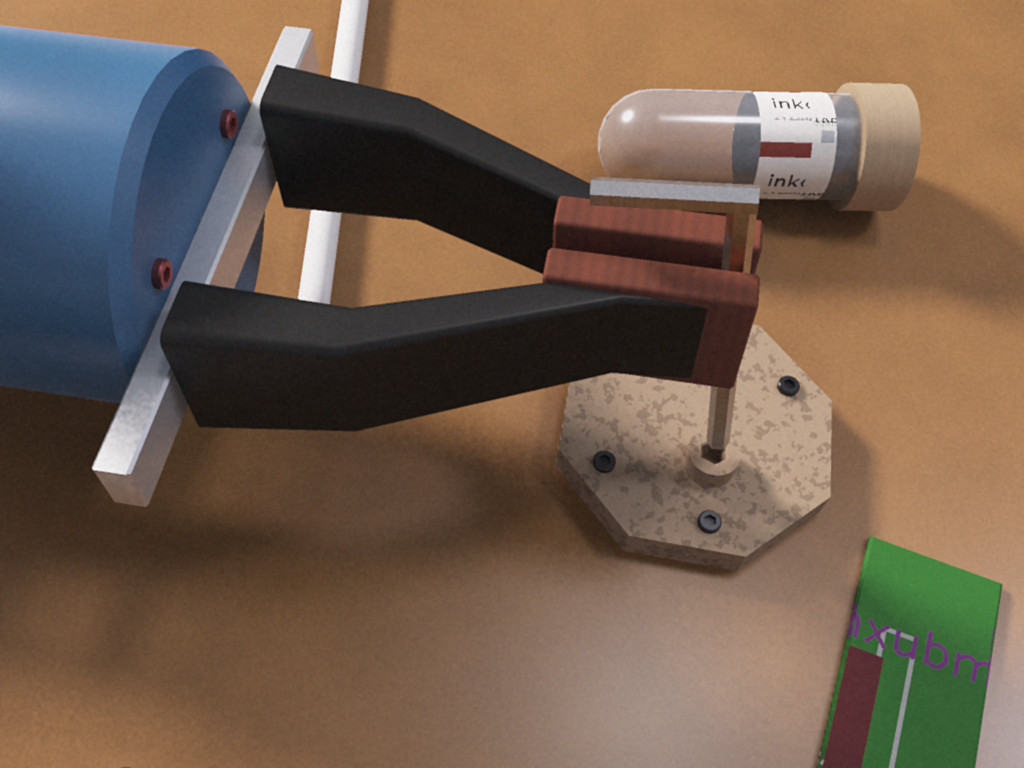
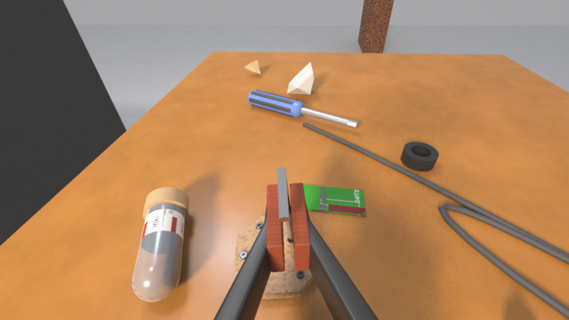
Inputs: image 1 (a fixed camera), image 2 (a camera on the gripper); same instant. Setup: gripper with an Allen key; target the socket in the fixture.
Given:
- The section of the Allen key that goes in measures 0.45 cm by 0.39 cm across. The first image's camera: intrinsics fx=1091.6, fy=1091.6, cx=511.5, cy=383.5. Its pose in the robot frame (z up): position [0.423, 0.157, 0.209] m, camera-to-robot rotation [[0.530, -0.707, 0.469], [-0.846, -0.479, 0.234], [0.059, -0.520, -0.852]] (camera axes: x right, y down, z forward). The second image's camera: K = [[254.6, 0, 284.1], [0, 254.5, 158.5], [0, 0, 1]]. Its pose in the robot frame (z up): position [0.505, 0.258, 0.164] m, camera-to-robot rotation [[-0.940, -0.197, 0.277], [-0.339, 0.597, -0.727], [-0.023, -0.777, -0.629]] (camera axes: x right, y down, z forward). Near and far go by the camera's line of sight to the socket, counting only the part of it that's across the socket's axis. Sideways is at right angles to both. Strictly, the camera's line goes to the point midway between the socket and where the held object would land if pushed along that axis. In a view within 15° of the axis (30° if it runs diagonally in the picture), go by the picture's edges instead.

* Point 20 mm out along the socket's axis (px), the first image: [738, 400]
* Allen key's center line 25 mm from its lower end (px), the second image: [288, 217]
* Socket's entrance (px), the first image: [714, 451]
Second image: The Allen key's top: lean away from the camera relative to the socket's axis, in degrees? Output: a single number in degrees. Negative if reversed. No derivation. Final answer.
-10
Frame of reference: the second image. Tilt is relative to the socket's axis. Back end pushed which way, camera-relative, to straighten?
Away from the camera.
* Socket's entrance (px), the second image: [291, 239]
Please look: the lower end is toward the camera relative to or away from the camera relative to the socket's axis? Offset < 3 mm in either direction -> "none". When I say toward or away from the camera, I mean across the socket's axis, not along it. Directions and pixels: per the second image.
none
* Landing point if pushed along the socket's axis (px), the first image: [713, 451]
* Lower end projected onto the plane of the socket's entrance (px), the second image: [291, 239]
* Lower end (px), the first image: [717, 441]
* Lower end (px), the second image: [291, 236]
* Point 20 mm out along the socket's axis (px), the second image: [291, 220]
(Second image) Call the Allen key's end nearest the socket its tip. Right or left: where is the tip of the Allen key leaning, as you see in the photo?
right
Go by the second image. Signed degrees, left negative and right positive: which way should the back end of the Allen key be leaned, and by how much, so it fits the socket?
+3°
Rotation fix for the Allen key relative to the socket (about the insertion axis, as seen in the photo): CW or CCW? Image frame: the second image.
CW
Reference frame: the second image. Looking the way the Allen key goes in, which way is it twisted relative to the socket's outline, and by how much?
Counterclockwise, 22°
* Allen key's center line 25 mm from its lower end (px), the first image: [726, 363]
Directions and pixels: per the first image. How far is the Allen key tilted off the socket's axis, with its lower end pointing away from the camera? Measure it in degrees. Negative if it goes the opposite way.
-1
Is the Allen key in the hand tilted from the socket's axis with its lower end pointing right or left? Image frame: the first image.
Right
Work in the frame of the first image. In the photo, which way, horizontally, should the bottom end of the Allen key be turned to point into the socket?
Left
